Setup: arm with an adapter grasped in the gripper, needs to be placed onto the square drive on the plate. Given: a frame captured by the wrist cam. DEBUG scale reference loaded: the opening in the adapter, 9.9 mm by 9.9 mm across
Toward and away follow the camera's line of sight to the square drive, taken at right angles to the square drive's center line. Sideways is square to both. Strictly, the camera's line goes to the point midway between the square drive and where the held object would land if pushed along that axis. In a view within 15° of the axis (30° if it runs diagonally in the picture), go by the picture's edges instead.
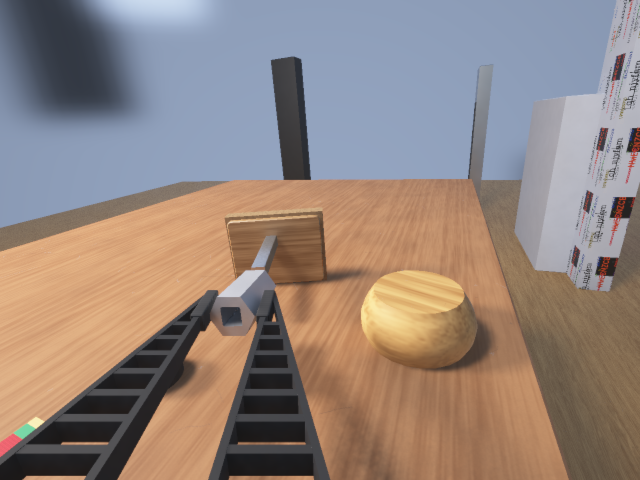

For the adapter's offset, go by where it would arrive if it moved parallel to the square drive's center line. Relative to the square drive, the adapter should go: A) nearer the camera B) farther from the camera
B
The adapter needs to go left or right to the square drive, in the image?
Left
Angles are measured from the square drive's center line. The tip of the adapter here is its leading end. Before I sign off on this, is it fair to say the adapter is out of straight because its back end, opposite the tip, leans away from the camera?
No
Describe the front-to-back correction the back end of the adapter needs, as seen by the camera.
Leaning away from the camera
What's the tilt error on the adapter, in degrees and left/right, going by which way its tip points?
9° right
